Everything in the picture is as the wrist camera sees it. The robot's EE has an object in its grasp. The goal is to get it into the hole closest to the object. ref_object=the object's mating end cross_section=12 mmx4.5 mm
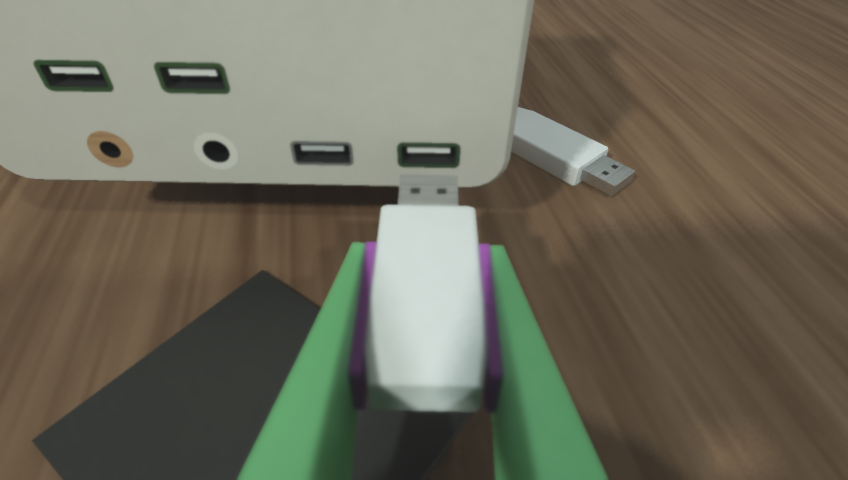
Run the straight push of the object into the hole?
Yes. It's lined up and straight, so push it straight in.
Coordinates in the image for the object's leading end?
[428, 182]
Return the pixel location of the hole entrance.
[428, 155]
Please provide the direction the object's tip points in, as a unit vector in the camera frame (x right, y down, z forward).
[0.02, -0.69, 0.72]
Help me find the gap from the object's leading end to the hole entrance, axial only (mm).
10.1
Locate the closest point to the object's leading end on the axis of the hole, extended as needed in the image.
[428, 182]
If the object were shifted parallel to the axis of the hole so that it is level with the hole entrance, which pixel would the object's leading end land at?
[429, 155]
